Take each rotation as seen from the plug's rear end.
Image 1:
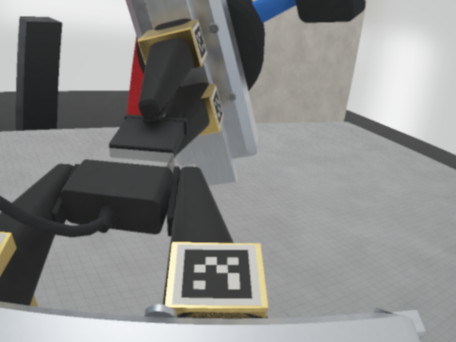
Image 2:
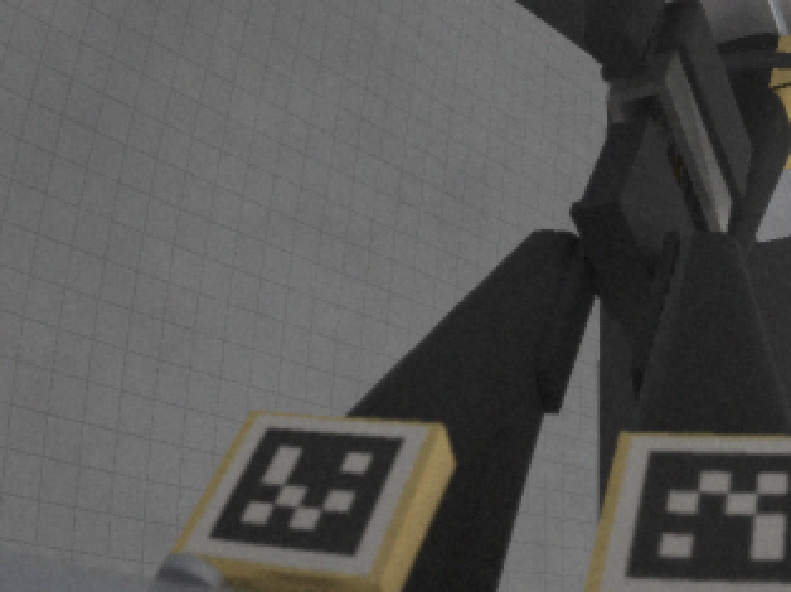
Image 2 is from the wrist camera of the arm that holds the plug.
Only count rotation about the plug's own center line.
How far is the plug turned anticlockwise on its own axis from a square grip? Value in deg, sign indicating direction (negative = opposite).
15

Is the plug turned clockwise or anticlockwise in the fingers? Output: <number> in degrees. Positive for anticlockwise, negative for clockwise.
15

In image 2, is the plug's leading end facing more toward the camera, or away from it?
away
